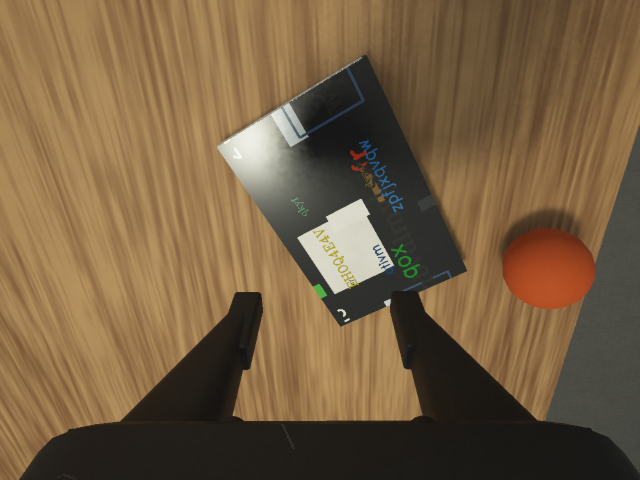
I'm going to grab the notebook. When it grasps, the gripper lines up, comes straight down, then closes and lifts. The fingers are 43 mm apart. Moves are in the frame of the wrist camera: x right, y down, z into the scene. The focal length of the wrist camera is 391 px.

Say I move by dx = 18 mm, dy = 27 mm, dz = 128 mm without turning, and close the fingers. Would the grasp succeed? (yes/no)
no

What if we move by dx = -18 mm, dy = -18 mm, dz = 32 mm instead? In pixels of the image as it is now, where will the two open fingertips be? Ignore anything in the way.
(230, 246) and (332, 245)

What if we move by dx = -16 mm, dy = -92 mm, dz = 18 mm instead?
(228, 55) and (340, 53)

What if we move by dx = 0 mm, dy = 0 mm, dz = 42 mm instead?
(276, 287) and (373, 286)

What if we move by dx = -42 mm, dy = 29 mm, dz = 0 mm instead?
(136, 388) and (263, 388)
